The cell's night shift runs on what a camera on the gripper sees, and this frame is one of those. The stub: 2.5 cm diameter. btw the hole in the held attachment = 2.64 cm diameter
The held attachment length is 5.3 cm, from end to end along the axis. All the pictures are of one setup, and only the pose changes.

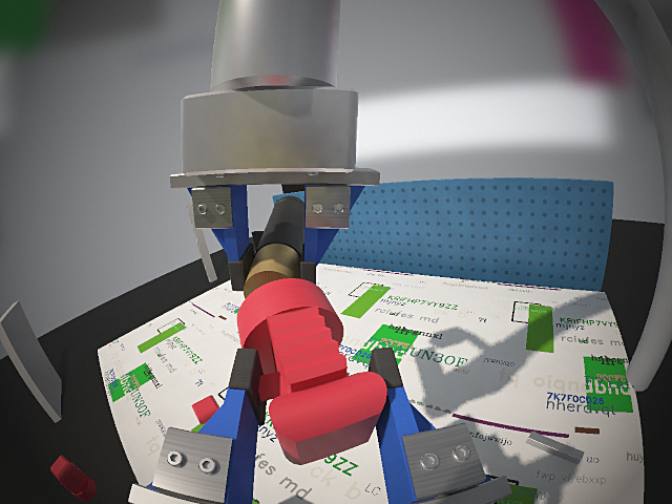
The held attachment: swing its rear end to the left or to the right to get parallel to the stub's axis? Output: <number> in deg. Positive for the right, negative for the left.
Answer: -19
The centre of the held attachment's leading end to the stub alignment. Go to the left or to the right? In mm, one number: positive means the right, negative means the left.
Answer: -6
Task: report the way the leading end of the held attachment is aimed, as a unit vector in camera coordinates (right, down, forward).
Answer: [-0.39, -0.49, 0.78]

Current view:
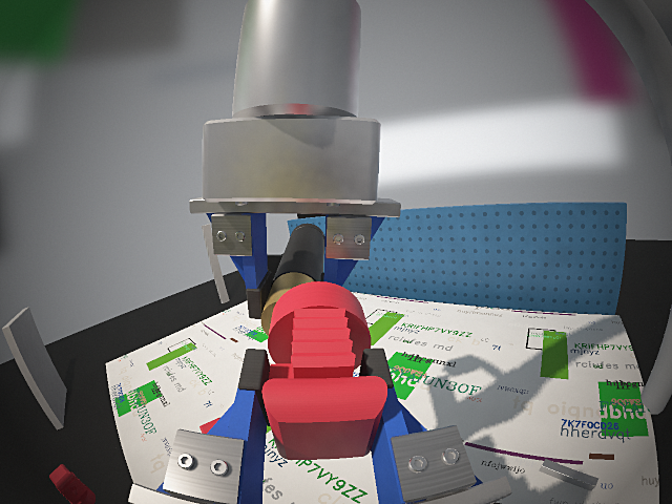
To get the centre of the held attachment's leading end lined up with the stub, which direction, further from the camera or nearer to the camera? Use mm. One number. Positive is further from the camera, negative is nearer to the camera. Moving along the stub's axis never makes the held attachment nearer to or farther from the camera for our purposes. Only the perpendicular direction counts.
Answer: 7
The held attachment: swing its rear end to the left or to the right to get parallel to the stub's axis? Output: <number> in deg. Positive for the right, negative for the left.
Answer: -4
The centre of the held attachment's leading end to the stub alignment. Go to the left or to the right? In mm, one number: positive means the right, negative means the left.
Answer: -12
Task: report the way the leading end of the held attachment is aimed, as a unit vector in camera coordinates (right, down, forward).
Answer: [-0.09, -0.39, 0.92]

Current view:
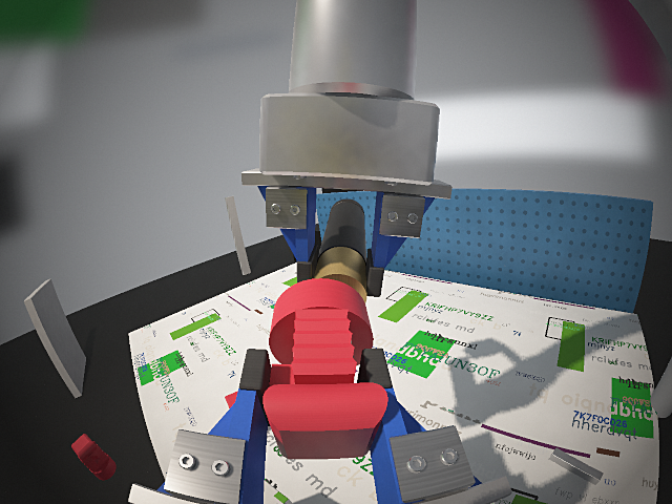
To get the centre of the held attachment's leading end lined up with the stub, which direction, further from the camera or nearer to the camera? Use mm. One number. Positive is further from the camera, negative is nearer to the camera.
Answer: 0
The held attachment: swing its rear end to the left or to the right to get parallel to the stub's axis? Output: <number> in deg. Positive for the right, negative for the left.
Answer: -8
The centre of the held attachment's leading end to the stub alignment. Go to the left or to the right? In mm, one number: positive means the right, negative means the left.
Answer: 6
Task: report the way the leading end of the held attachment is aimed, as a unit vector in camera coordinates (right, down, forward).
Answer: [-0.07, -0.48, 0.88]

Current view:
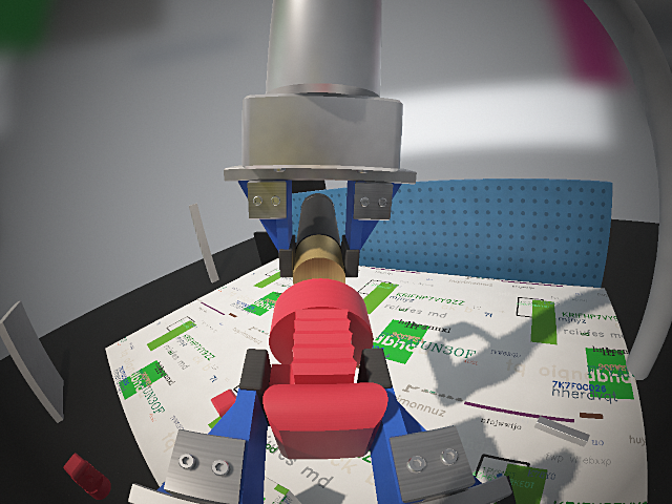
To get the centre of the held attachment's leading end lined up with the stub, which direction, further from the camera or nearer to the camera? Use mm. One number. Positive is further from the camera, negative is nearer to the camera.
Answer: 0
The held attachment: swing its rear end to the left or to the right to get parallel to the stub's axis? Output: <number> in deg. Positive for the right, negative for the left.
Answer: 0
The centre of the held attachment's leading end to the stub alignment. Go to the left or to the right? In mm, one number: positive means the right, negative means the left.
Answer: 0
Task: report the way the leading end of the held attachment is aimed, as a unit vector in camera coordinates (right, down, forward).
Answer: [-0.07, -0.48, 0.88]

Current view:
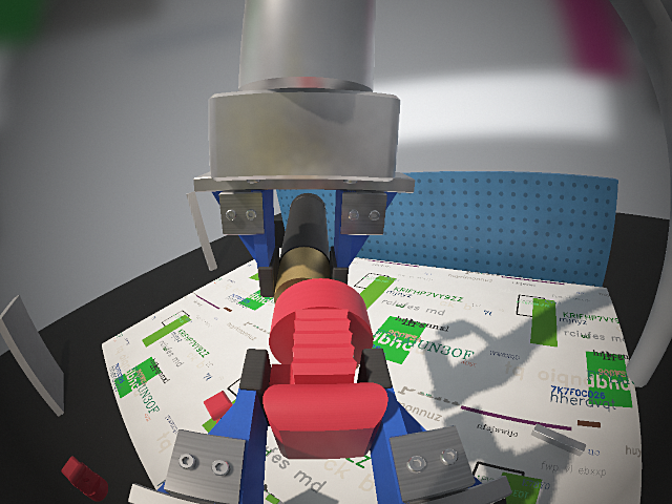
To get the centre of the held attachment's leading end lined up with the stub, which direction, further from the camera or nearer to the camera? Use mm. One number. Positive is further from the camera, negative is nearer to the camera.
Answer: 1
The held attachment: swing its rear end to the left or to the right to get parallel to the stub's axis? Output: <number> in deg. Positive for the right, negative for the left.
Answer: 0
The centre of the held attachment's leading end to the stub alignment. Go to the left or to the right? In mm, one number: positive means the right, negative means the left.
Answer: -7
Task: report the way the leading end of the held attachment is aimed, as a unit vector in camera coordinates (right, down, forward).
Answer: [-0.07, -0.48, 0.88]

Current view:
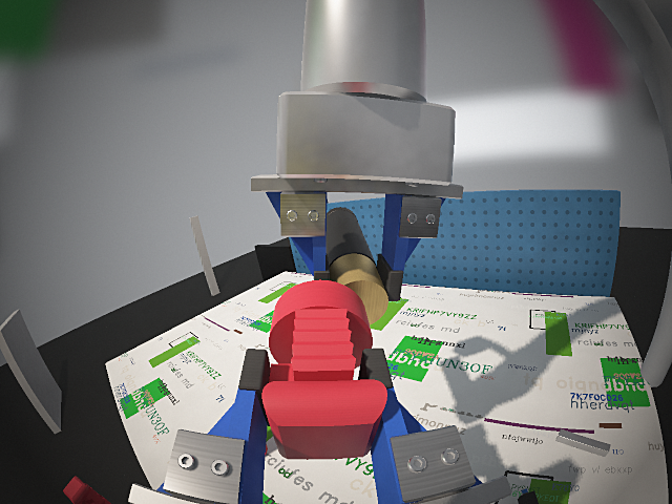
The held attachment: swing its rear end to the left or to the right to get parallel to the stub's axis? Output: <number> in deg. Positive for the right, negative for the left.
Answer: 0
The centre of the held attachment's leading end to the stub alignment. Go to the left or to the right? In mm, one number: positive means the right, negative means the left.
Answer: 17
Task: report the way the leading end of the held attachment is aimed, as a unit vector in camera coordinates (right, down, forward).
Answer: [-0.08, -0.43, 0.90]

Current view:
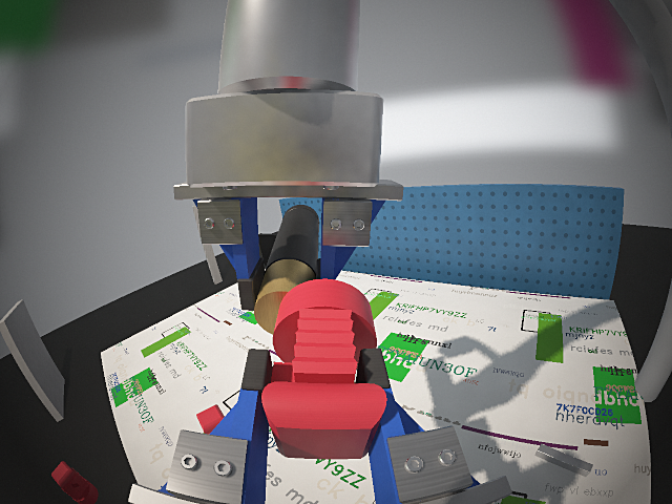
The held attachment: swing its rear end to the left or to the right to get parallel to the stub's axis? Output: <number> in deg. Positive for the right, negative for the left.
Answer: 2
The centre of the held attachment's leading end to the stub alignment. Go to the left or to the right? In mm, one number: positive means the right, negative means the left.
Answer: -16
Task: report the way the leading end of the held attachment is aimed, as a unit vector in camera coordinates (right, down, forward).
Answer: [-0.03, -0.46, 0.89]

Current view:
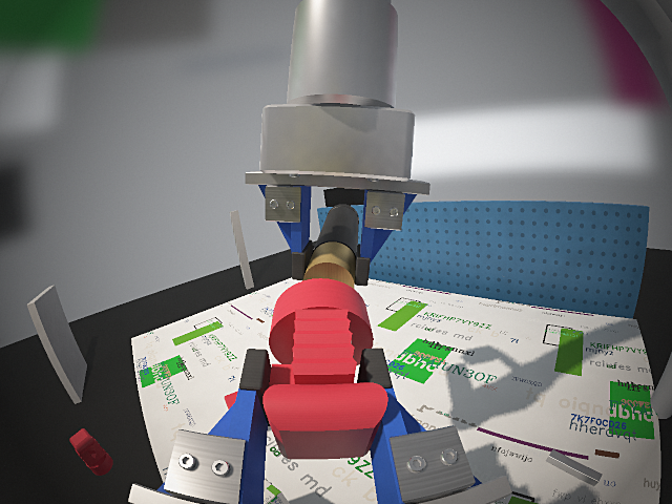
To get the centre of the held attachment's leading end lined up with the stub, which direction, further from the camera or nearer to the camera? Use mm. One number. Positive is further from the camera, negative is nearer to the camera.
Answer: 2
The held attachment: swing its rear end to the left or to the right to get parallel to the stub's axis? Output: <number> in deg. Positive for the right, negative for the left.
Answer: -10
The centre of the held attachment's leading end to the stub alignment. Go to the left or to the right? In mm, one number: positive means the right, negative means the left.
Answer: 1
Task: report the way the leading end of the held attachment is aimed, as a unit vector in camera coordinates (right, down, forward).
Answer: [-0.07, -0.48, 0.88]
